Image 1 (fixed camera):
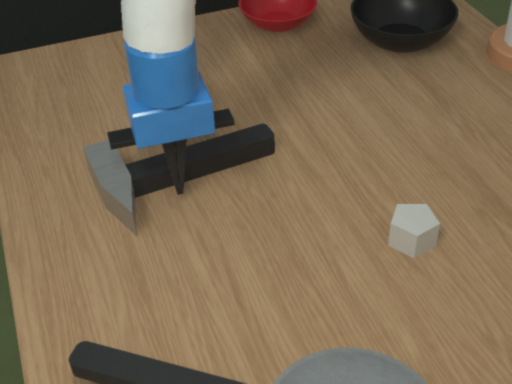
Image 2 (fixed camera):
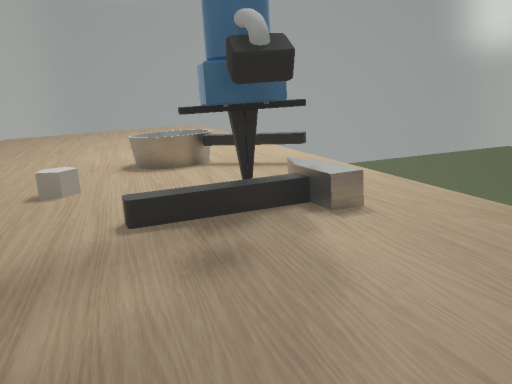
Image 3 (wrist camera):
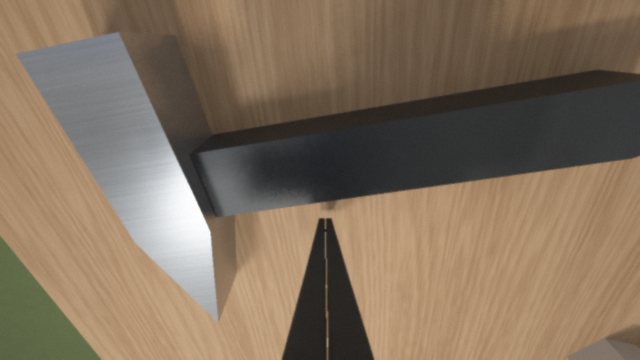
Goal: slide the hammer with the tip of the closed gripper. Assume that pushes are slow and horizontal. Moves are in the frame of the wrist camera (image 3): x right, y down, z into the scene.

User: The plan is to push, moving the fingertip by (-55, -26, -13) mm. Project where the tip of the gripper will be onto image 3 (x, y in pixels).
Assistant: (189, 162)

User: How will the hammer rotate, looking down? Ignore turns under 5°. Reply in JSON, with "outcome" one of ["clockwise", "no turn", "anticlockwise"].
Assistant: {"outcome": "anticlockwise"}
